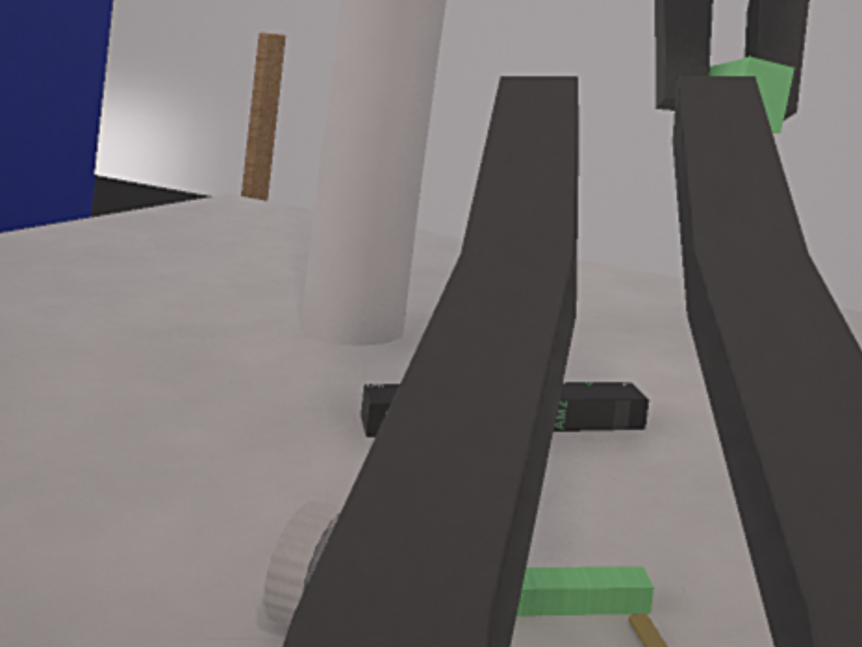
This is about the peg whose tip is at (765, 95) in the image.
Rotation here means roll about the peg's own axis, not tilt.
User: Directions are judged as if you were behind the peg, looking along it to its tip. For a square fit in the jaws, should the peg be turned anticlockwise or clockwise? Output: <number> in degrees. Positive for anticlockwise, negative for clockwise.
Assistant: -7
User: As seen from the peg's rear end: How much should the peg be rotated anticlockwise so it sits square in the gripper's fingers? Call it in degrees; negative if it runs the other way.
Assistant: -7
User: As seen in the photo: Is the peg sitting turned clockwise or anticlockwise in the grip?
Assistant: Clockwise
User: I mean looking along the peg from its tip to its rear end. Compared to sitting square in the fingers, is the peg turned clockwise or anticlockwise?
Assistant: Clockwise
